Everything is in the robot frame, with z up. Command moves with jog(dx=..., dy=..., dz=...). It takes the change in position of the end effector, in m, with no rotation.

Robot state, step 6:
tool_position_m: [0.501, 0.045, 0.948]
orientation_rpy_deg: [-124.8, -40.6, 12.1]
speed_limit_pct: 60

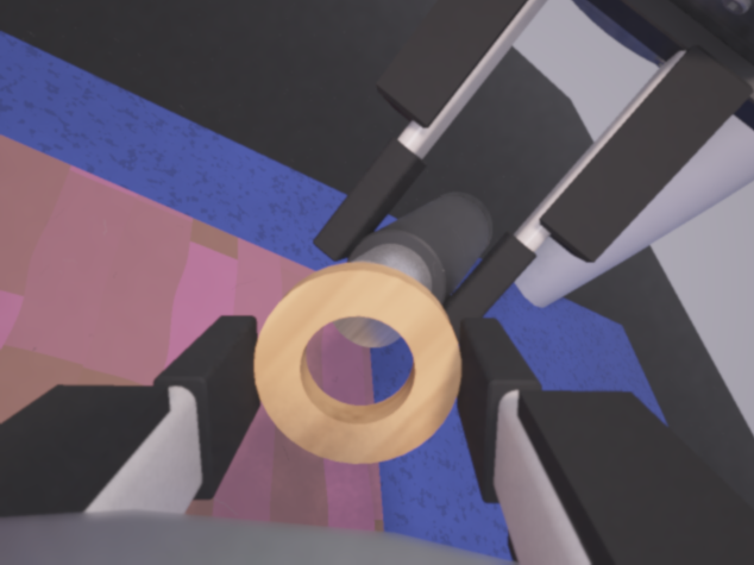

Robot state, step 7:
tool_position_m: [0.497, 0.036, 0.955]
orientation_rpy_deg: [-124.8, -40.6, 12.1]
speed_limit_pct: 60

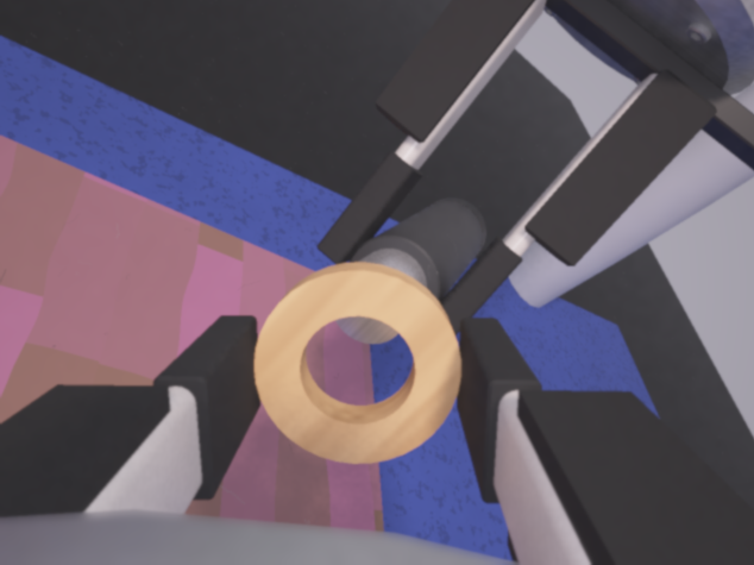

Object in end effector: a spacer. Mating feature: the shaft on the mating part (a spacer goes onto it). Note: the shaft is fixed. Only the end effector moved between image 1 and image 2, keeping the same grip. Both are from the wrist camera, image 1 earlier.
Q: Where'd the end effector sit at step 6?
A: [0.501, 0.045, 0.948]
